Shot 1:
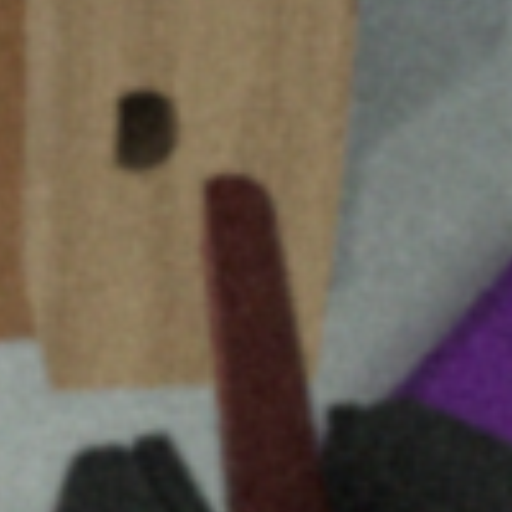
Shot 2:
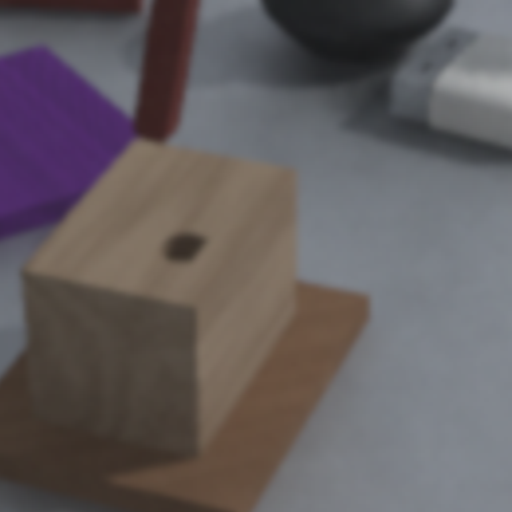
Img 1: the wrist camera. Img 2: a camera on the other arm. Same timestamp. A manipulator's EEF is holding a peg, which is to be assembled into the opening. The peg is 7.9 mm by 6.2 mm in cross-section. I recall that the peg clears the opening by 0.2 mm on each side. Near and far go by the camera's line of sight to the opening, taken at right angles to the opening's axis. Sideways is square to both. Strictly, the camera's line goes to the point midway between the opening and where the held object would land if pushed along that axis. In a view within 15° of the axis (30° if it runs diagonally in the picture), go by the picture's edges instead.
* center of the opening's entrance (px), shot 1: x=141, y=131
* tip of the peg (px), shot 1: x=228, y=214
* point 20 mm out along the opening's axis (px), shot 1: x=186, y=221
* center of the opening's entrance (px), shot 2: x=185, y=247
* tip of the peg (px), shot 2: x=158, y=130
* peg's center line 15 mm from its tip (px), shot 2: x=173, y=36
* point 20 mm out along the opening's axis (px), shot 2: x=182, y=130
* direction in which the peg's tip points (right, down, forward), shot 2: [-0.16, 0.79, 0.59]
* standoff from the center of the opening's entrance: 19 mm
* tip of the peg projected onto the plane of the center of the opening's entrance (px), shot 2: x=162, y=243
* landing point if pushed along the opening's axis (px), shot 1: x=180, y=129

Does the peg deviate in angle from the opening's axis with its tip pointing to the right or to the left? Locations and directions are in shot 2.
left

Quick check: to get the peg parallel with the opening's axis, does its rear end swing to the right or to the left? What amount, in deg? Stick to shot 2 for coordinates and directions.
left, 10.0 degrees

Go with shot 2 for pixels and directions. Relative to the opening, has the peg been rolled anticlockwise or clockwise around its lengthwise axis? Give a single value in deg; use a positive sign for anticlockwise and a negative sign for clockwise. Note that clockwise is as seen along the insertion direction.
3.1

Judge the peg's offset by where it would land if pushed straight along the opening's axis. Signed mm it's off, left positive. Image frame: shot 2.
3 mm

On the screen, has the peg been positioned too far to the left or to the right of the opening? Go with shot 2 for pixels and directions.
It has been positioned too far to the left.

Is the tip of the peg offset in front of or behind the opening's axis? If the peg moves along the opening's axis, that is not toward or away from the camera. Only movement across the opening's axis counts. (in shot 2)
behind

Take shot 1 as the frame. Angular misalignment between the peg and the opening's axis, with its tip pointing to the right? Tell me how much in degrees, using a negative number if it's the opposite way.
10.1

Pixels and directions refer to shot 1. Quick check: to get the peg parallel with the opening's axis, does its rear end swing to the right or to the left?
right
